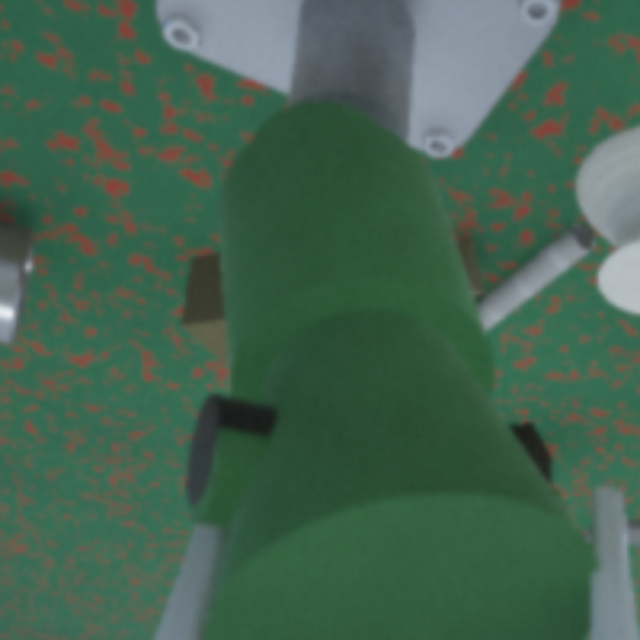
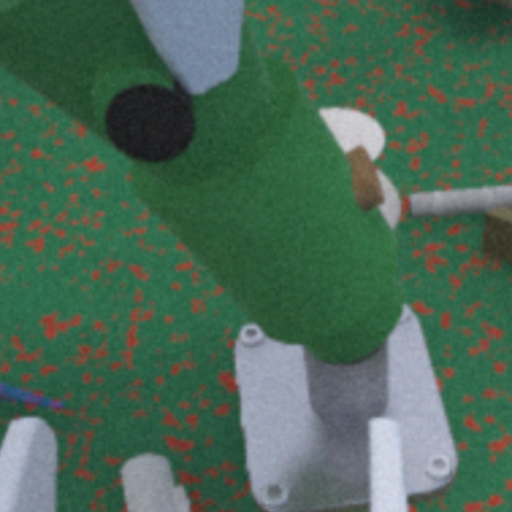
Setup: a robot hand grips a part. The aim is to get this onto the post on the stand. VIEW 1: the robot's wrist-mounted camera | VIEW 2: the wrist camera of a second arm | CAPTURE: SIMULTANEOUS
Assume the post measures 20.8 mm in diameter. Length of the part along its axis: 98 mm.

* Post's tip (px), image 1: (348,136)
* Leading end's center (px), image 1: (324,173)
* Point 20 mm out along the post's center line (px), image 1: (339,231)
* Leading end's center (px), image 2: (353,316)
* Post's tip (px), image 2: (344,331)
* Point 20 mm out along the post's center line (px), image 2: (339,270)
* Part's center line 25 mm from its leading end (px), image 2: (298,244)
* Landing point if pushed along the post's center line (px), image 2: (354,339)
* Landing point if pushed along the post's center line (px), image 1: (328,136)

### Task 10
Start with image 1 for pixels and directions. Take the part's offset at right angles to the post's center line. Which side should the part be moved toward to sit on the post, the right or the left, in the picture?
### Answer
right

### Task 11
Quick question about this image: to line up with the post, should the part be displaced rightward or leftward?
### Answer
It should be displaced rightward.

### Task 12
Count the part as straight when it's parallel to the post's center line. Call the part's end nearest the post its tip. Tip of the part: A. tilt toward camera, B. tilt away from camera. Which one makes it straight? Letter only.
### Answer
A

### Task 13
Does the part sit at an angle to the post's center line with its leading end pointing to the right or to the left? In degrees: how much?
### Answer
8.8° left

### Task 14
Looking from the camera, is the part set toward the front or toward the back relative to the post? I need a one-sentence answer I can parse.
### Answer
It is set toward the back.

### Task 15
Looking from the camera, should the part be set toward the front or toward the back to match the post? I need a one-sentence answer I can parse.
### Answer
It should be set toward the front.
